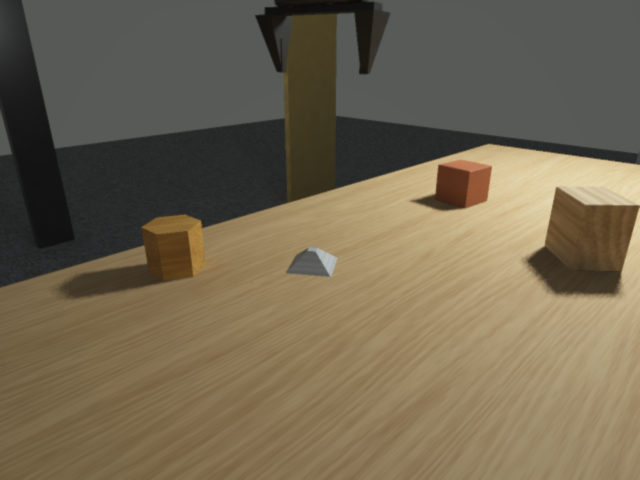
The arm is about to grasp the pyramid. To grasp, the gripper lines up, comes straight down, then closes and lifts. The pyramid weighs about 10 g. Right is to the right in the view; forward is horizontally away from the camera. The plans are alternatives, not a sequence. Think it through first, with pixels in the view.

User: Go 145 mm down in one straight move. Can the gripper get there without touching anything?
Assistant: Path of the gripper's tip: [321, 73] to [321, 237]
Height above the table: 168 mm to 23 mm
Nothing is in the way.
Answer: Yes.

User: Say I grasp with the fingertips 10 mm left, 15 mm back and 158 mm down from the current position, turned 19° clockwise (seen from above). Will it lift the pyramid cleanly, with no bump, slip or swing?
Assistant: Open fingertips: [286, 245] and [337, 269]
Their height above the table: 10 mm
Way in: clear.
The fingers overlap it by 6 mm from their tips.
They meet a corner or a slope.
That's too steep for friction to hold.
Answer: No

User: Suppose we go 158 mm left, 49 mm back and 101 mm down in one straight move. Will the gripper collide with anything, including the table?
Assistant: Path of the gripper's tip: [321, 73] to [124, 210]
Height above the table: 168 mm to 67 mm
Nothing is in the way.
Answer: No
